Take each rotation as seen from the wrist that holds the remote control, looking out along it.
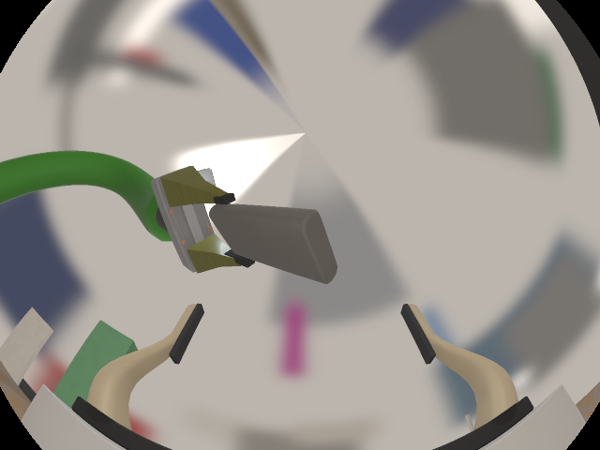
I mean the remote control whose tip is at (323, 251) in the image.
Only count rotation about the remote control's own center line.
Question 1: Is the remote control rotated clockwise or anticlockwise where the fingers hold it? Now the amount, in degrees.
clockwise, 15.1 degrees
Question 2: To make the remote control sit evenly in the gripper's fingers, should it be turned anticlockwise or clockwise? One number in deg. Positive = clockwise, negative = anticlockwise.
-15.1
